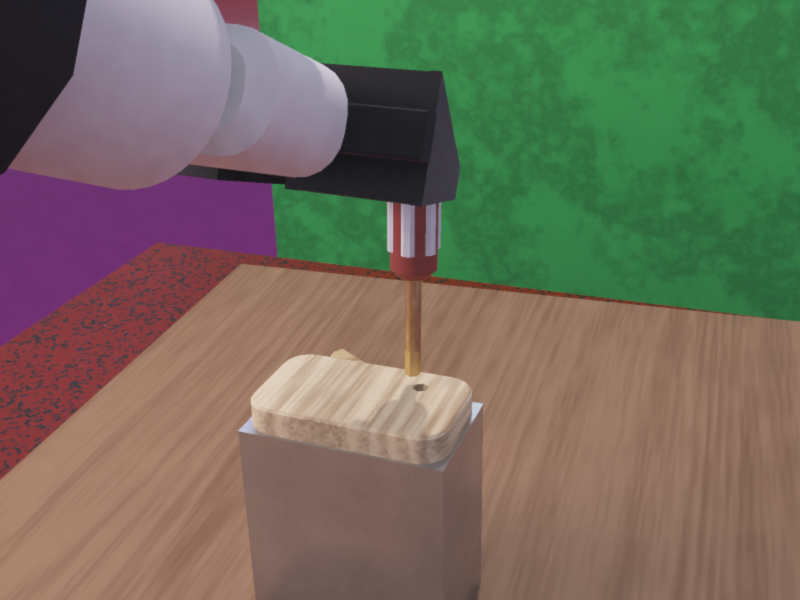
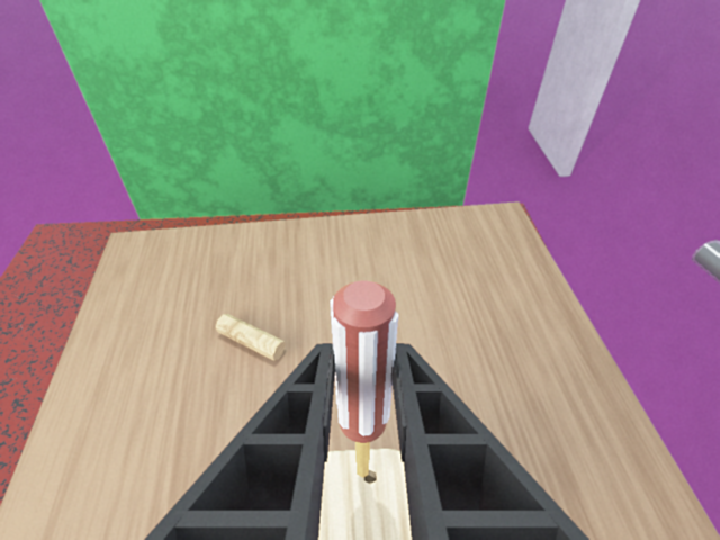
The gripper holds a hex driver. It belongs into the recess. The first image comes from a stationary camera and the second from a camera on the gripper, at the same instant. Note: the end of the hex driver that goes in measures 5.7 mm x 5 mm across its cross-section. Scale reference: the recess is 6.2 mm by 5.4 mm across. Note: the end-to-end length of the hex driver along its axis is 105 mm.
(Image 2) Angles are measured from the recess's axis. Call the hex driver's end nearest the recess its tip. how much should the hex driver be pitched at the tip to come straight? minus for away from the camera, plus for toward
-4°
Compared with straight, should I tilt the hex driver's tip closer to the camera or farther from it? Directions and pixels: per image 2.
Farther from the camera.
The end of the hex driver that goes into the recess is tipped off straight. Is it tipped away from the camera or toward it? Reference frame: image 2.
toward
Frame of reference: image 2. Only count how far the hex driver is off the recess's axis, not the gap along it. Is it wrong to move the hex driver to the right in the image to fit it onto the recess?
No
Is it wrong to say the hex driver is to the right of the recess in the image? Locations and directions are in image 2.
Yes
